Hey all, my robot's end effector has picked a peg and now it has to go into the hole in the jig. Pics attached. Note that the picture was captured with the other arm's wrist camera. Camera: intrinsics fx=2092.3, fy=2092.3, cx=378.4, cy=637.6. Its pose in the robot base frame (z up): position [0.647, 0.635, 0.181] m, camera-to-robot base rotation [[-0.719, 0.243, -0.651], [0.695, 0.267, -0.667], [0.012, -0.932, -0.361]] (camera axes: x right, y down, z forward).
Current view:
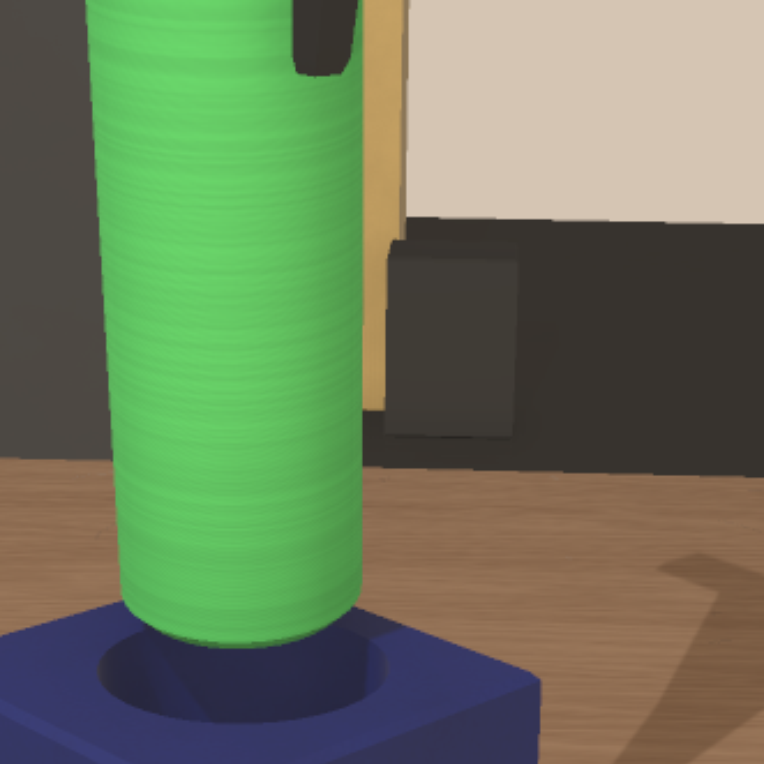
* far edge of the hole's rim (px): [243, 614]
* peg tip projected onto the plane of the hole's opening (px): [242, 624]

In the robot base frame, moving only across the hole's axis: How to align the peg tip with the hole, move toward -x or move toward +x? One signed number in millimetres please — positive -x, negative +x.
-9.4
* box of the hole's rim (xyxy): [97, 614, 388, 723]

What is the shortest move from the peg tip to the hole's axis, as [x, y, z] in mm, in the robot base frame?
[9.4, 11.2, 0.0]

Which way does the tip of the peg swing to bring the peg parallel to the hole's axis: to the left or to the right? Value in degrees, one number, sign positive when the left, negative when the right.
1

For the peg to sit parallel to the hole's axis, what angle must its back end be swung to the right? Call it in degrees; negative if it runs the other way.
1
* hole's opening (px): [243, 665]

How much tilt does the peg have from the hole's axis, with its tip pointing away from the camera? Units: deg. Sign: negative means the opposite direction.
8

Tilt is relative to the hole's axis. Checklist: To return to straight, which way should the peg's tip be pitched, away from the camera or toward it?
The tip should be pitched 8° toward the camera.
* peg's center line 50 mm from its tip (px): [232, 233]
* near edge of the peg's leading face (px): [243, 648]

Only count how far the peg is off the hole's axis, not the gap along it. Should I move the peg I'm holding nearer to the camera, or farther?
I should move it nearer.

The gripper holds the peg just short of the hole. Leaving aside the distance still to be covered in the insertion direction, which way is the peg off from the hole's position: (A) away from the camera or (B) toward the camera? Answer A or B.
A
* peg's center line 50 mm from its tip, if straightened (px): [237, 219]
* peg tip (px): [242, 597]

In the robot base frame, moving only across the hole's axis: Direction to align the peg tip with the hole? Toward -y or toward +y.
+y

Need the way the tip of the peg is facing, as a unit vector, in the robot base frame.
[-0.10, -0.10, -0.99]
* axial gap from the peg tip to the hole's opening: 3.9 mm
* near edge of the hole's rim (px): [244, 723]
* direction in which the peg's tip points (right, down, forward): [-0.01, 0.87, 0.49]
